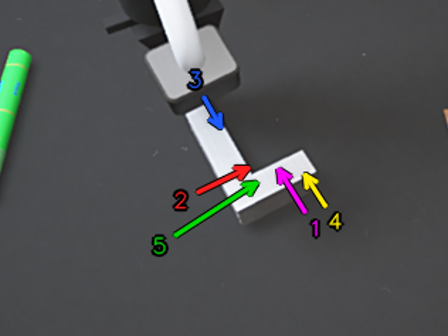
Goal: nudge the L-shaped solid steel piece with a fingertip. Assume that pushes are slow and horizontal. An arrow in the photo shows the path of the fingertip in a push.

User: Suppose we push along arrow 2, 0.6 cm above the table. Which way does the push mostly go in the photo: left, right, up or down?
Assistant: right

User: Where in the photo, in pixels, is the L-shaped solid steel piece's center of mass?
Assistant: (241, 166)

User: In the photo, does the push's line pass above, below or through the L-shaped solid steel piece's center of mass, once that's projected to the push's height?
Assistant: Through it

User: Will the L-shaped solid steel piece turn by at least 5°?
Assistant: No
